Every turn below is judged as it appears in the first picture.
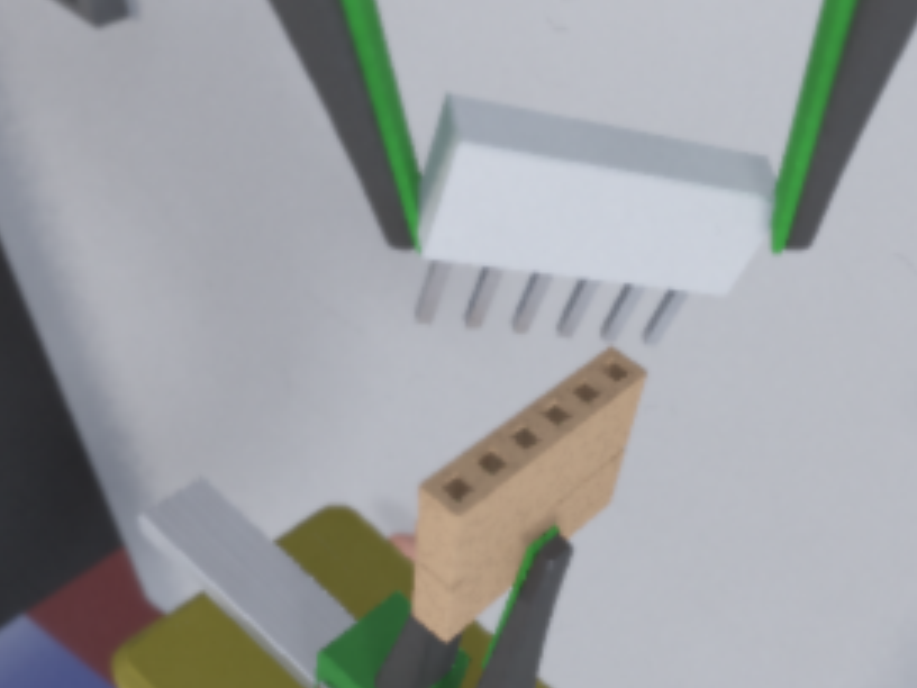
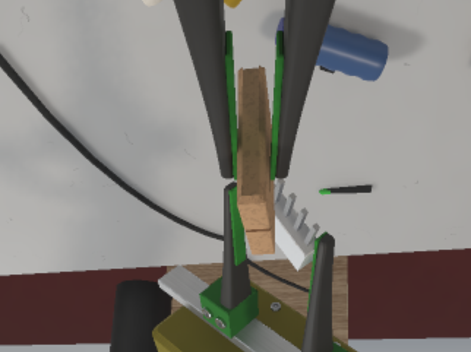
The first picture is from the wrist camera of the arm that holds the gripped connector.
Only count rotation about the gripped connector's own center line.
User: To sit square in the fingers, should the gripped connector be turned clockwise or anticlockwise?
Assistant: clockwise
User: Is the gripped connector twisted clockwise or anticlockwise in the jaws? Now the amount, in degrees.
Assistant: anticlockwise, 13°
